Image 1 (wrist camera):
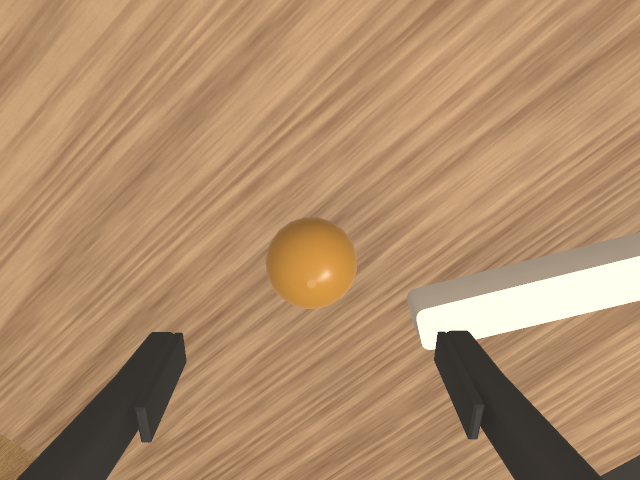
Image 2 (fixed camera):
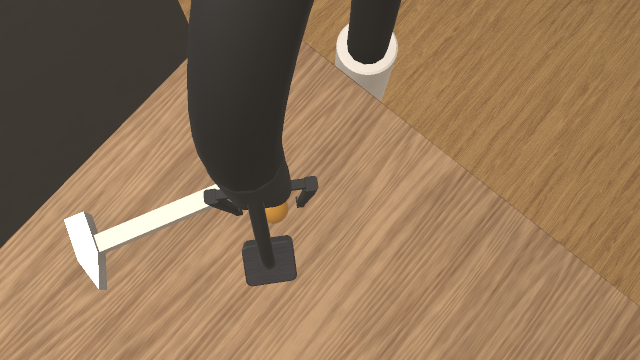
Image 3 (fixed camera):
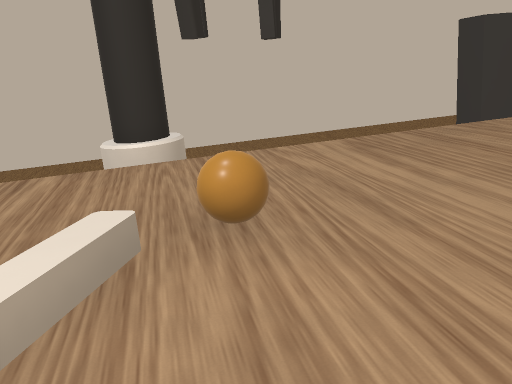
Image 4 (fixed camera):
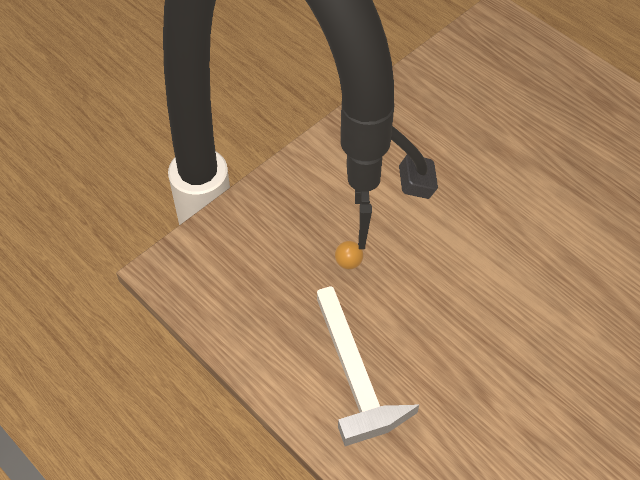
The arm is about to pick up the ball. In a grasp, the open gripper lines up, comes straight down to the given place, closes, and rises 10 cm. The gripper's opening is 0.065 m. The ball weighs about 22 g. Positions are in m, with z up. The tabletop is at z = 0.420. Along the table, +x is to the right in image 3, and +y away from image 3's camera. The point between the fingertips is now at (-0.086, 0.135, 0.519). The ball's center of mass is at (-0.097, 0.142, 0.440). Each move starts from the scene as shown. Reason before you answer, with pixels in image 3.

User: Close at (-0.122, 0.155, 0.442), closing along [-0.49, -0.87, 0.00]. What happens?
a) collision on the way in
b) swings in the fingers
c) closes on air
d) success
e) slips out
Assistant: Open fingertips: (156, 197) and (223, 169)
Their height above the table: 0.022 m
Way in: clear.
Between the pads: nothing. They close 0.003 m to the side of it.
Answer: c

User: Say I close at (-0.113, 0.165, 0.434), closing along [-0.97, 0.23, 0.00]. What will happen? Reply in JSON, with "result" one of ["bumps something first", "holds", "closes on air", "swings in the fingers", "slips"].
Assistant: Open fingertips: (162, 190) and (261, 187)
Their height above the table: 0.014 m
Way in: a finger hits the ball at (258, 166).
Answer: {"result": "bumps something first"}

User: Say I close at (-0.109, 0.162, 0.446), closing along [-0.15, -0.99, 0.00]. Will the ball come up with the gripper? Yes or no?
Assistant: Open fingertips: (200, 184) and (226, 159)
Their height above the table: 0.026 m
Way in: a finger hits the ball at (207, 175).
Answer: No

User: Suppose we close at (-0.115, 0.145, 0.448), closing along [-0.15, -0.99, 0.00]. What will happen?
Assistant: Open fingertips: (183, 190) and (213, 163)
Their height above the table: 0.028 m
Way in: clear.
The fingers overlap it by 0.007 m from their tips.
They meet a corner or a slope.
That's too steep for friction to hold.
Answer: It slips out as the fingers close.

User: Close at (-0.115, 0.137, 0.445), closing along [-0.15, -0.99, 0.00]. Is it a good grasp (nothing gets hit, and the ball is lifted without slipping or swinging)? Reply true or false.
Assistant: Open fingertips: (182, 200) and (214, 169)
Their height above the table: 0.025 m
Way in: clear.
The fingers overlap it by 0.012 m from their tips.
They meet a corner or a slope.
That's too steep for friction to hold.
Answer: false
